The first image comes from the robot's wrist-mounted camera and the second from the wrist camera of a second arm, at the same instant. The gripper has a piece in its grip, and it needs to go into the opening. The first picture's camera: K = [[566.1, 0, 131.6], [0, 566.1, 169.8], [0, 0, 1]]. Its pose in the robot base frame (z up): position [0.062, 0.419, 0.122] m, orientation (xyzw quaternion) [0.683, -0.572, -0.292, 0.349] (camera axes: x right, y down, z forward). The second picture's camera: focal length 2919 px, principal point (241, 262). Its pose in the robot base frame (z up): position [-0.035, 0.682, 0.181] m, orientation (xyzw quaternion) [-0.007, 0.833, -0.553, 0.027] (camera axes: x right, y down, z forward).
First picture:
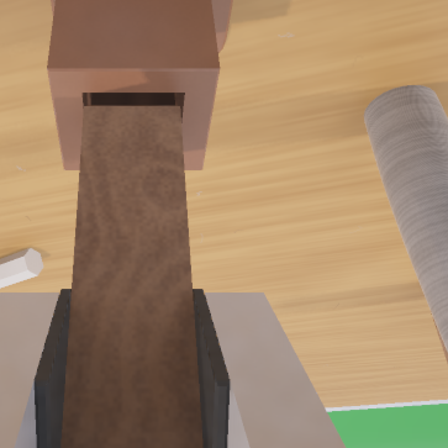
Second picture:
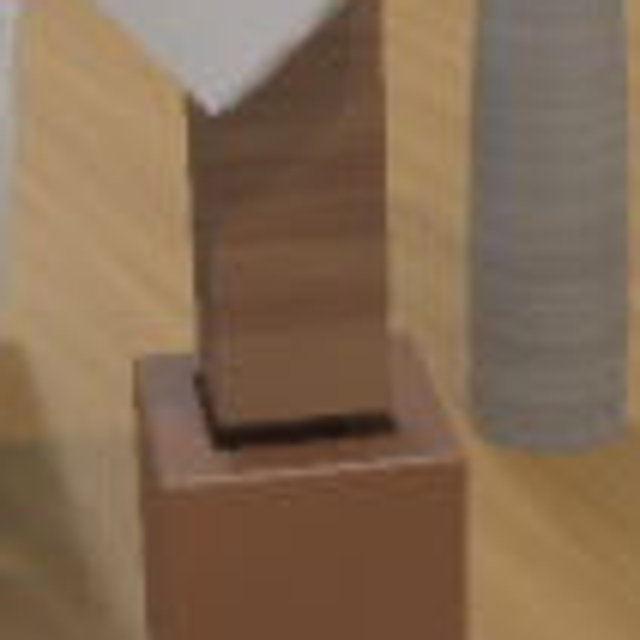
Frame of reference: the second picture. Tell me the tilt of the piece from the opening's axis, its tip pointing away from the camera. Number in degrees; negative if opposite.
0.0

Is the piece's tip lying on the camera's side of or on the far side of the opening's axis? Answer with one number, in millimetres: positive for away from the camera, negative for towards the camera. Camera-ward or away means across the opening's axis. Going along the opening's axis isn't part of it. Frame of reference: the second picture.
-0.3
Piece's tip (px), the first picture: (132, 132)
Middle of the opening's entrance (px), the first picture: (133, 126)
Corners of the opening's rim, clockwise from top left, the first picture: (81, 92), (185, 92), (178, 155), (88, 155)
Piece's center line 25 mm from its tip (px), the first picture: (132, 243)
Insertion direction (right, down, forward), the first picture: [0.00, -0.81, 0.59]
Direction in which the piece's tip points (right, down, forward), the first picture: [0.00, -0.81, 0.59]
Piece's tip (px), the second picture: (292, 389)
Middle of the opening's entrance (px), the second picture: (292, 402)
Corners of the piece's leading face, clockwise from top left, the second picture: (208, 364), (354, 351), (380, 414), (227, 429)
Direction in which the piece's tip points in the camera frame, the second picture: [0.04, 0.92, 0.39]
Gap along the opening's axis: 1.7 mm
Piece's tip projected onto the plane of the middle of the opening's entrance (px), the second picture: (292, 404)
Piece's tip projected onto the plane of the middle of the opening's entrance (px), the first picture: (132, 126)
